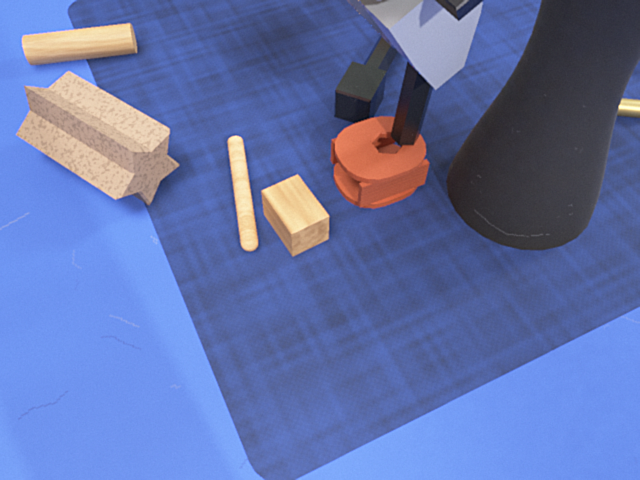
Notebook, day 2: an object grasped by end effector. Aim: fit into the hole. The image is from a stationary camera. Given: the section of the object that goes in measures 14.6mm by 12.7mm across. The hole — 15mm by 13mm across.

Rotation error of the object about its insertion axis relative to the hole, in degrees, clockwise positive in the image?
-8

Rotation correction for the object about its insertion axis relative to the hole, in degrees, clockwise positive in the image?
+8

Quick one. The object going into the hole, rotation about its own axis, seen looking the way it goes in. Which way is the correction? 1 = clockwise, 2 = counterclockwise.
1

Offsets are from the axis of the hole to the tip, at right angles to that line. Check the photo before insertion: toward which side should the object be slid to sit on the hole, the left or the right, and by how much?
The left, 7.9 mm

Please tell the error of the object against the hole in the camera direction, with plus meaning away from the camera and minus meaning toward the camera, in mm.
+5.6 mm

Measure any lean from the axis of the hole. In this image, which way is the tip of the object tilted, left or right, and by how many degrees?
Left, 3 degrees
